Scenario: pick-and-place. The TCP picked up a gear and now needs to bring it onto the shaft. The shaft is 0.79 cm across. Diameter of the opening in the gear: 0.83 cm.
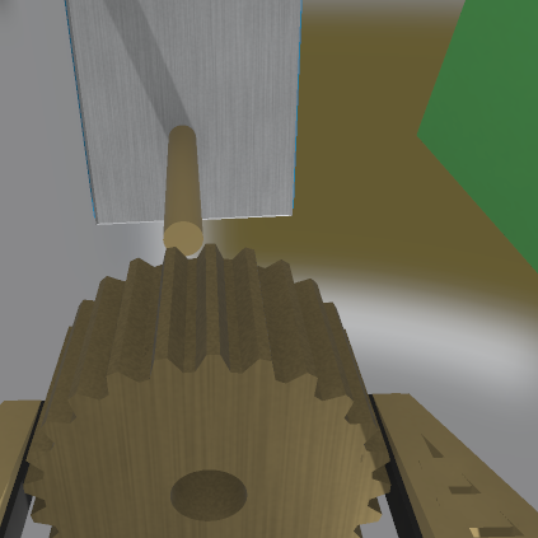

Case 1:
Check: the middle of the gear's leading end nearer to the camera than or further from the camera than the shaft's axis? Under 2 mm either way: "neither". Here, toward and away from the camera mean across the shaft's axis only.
neither
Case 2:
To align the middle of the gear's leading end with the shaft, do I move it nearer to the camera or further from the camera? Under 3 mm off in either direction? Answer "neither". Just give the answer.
neither
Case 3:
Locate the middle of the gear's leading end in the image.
[207, 366]
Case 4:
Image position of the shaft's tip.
[183, 239]
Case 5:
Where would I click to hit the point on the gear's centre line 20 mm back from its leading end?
[208, 493]
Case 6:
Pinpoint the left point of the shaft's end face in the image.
[163, 239]
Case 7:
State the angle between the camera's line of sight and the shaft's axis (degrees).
30°
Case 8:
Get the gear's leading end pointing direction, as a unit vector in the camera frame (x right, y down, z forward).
[-0.02, -0.46, 0.89]
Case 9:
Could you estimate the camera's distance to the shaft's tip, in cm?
11.5 cm
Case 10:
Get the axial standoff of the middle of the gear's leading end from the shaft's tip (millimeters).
38 mm
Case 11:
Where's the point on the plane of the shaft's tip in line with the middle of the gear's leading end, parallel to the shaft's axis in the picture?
[199, 233]
